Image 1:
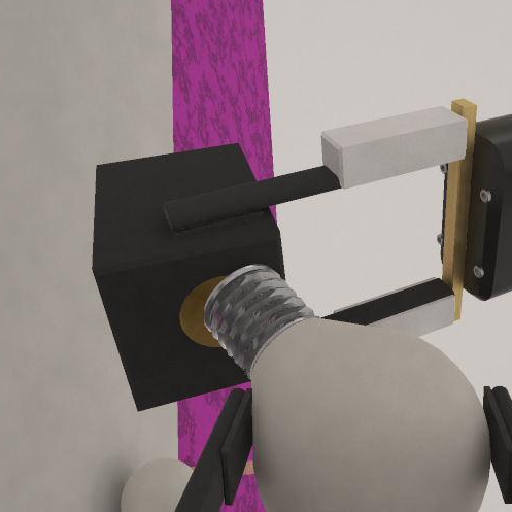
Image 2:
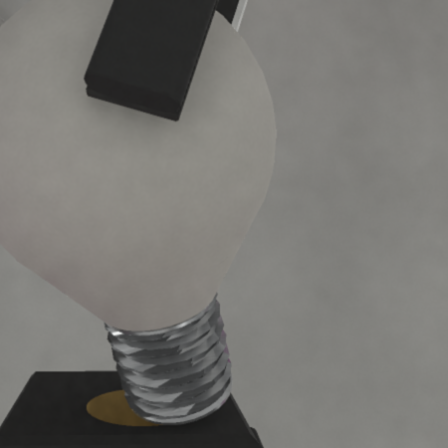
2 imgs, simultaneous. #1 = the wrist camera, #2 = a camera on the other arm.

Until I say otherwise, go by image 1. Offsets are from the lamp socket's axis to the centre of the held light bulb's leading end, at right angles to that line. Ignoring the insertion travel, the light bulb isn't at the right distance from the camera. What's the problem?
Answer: It's too close to the camera.
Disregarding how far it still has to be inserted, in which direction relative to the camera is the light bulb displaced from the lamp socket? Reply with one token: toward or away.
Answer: toward
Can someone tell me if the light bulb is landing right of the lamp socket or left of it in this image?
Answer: It's landing right of it.
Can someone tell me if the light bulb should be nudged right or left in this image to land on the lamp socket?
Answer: It should be nudged left.
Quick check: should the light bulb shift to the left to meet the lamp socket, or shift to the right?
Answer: It should shift to the left.
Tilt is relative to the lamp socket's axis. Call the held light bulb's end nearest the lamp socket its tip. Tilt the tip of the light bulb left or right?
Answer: Right
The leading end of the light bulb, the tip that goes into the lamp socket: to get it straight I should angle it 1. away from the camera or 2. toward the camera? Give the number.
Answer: 1
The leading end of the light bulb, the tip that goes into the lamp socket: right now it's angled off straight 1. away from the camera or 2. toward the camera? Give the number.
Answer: 2
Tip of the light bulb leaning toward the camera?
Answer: Yes
